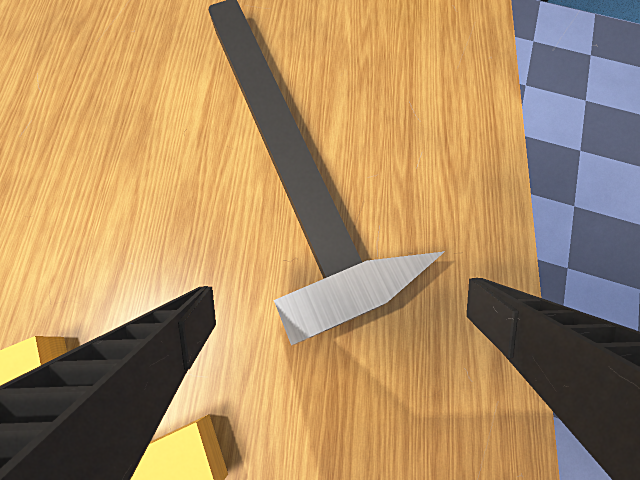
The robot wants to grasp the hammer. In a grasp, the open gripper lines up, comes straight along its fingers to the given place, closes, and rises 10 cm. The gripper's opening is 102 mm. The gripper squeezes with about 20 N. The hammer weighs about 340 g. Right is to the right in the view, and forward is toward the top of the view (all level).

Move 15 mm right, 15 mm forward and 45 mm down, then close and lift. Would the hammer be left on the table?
No
